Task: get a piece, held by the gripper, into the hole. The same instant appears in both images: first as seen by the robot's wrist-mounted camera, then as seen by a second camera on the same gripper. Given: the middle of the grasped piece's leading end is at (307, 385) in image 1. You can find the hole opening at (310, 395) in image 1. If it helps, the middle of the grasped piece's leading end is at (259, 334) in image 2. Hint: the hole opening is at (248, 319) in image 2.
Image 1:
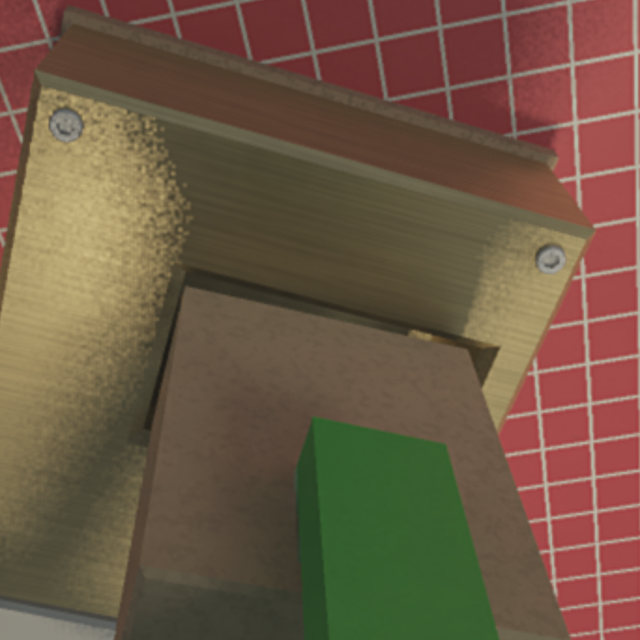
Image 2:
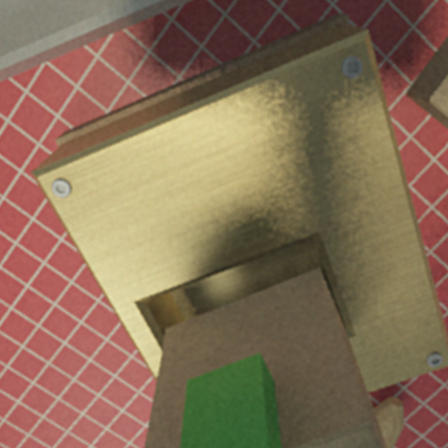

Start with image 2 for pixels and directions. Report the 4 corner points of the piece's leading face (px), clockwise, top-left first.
(170, 328), (317, 269), (346, 340), (207, 392)
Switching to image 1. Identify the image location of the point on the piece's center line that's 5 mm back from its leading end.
(308, 403)
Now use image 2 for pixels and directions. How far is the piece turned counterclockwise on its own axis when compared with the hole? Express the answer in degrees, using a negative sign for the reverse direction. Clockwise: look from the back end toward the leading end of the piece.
+2
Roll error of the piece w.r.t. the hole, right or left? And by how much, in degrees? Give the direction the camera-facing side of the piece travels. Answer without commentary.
left, 2°
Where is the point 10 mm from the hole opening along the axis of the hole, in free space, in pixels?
(249, 339)
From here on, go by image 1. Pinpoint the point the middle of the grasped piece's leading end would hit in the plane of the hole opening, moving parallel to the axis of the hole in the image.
(306, 373)
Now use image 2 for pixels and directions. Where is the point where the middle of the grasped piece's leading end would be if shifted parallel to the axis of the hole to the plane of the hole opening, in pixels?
(259, 327)
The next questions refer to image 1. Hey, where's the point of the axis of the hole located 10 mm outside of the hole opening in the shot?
(313, 432)
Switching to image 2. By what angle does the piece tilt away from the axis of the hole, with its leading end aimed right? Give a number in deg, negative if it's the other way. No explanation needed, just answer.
0
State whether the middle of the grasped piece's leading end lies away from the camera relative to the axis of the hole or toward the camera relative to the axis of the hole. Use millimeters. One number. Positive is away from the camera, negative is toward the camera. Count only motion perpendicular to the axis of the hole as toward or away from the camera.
+3.0
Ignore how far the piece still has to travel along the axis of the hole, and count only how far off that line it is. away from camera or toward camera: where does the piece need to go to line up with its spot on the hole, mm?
toward camera, 3.0 mm
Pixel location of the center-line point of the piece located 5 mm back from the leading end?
(260, 344)
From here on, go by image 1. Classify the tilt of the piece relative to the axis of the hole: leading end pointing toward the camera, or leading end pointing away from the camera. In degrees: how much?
0°
